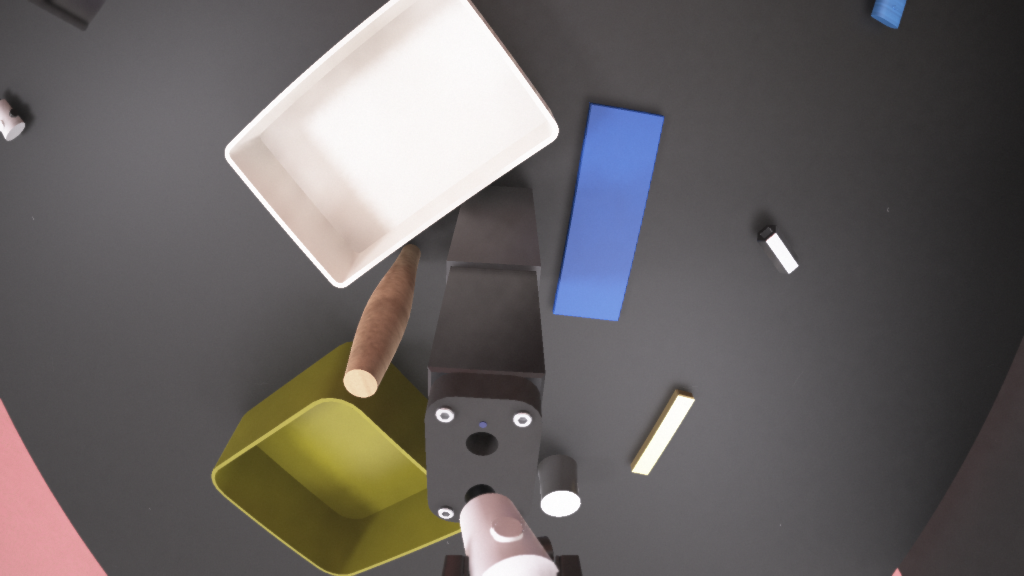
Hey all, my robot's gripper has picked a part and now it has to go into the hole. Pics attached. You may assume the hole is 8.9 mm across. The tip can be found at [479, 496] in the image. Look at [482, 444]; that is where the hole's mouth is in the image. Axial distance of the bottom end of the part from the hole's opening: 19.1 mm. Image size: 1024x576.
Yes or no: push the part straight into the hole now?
No. Swing the part's back end 15° left and 14° away from the camera, pivoting on its tip. Then slide it straight in.
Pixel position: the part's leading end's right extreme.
[495, 495]
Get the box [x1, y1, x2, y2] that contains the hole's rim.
[465, 431, 498, 455]
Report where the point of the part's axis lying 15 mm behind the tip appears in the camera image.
[494, 533]
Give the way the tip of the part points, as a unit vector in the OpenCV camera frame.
[-0.27, -0.24, 0.93]
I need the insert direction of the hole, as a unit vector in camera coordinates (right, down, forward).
[0.00, -0.45, 0.89]
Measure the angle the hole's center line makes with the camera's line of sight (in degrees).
43
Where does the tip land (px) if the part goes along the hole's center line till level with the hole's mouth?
[482, 444]
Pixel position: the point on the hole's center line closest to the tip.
[478, 495]
